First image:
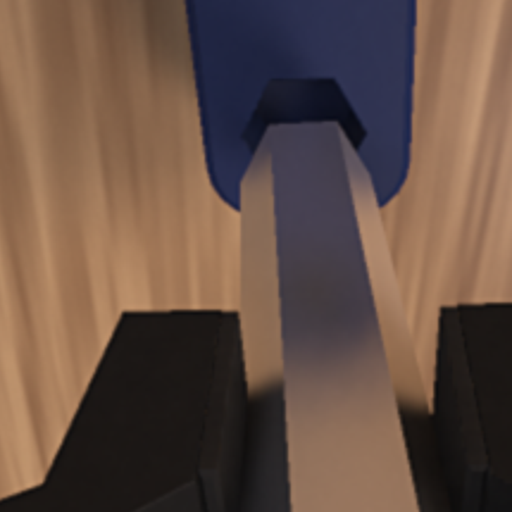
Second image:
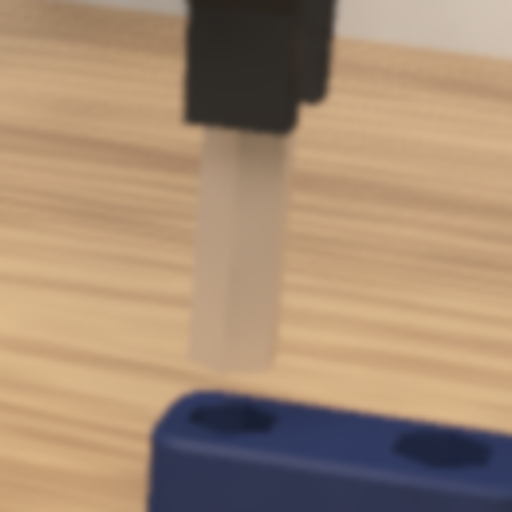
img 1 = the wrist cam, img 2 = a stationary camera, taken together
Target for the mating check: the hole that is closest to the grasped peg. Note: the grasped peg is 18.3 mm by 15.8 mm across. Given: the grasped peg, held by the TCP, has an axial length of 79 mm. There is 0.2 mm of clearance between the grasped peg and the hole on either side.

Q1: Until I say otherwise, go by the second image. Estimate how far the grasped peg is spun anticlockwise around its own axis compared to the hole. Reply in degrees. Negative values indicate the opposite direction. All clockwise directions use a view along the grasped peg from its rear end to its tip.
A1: 0.0
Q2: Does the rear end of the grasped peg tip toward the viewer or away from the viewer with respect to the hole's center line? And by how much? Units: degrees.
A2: toward, 3.1°
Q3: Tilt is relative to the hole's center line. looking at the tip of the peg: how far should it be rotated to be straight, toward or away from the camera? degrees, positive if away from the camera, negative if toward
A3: -3.1°
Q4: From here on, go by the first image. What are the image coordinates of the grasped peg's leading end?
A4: (305, 178)
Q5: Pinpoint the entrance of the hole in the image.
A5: (303, 135)
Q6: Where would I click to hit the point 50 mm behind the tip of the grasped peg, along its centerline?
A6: (332, 399)
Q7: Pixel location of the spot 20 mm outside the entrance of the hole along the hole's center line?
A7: (303, 196)
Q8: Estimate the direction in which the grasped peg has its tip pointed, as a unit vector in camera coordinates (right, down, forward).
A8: [-0.07, -0.66, 0.75]
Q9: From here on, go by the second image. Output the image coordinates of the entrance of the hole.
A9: (233, 417)
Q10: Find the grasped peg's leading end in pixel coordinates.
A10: (232, 357)
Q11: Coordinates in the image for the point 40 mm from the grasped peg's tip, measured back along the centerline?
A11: (247, 161)
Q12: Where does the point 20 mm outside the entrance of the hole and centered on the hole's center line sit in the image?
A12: (240, 321)
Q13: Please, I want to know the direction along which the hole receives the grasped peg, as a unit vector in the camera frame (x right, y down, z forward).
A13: [-0.07, 0.94, 0.33]
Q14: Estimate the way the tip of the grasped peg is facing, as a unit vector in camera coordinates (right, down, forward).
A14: [-0.07, 0.92, 0.38]
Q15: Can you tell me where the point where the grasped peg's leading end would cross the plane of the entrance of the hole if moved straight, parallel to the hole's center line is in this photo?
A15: (227, 417)
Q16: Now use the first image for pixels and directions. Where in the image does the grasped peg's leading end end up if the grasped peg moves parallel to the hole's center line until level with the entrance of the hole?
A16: (305, 142)
